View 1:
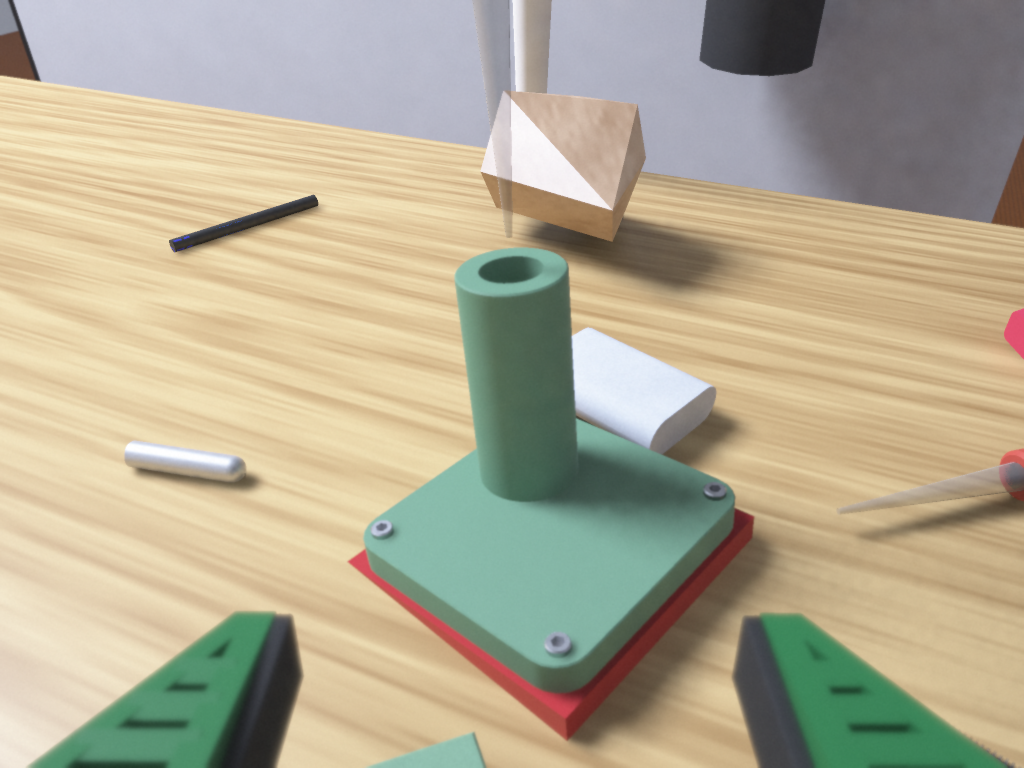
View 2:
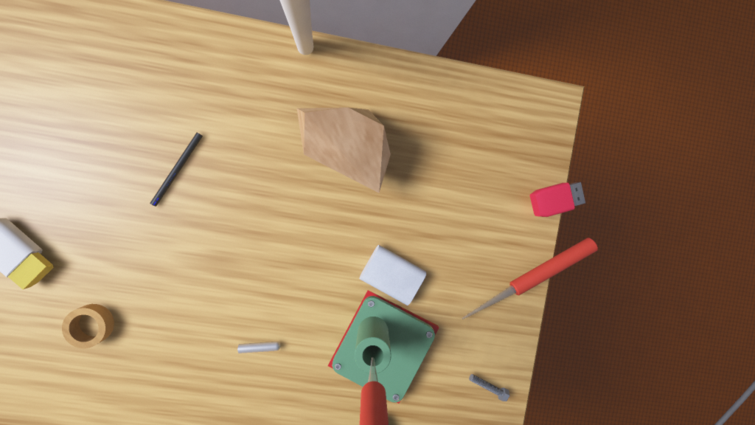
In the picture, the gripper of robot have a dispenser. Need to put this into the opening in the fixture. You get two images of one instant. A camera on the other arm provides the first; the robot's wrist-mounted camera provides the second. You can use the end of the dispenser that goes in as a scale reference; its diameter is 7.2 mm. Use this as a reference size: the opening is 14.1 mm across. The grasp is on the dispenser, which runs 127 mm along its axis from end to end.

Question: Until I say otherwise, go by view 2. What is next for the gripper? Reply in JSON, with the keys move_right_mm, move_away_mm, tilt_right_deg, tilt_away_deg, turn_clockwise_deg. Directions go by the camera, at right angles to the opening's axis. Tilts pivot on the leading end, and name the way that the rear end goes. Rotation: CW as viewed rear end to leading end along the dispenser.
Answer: {"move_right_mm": 0.0, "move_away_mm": 0.8, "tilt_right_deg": -1, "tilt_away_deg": 0, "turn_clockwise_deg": 0}
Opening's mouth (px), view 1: (511, 269)
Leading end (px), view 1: (509, 236)
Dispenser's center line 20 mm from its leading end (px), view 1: (501, 139)
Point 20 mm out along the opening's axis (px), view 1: (502, 176)
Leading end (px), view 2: (372, 358)
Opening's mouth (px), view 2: (372, 355)
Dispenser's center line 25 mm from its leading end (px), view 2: (373, 373)
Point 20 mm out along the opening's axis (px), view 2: (372, 367)
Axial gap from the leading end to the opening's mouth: 7.0 mm
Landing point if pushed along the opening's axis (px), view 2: (372, 354)
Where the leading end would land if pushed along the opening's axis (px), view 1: (512, 267)
